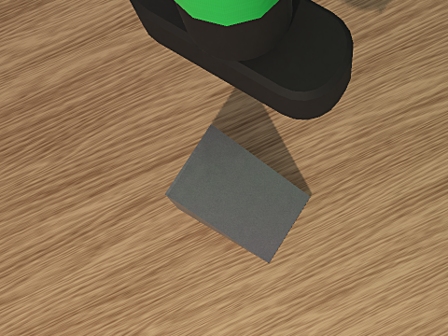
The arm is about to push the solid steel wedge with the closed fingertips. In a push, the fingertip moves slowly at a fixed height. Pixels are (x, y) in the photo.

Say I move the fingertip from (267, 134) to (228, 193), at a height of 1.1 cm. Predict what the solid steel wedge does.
It slides along with almost no turn.
